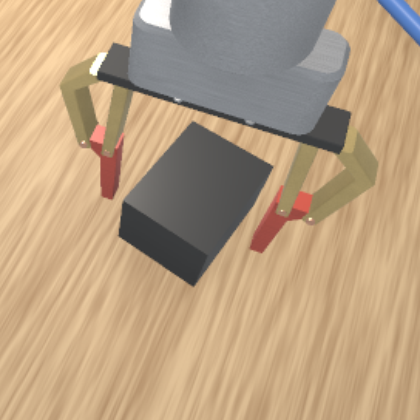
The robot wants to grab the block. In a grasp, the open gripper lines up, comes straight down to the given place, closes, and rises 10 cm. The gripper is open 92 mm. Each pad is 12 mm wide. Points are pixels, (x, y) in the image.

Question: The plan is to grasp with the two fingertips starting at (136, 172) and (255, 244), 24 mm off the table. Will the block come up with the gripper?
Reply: Yes.
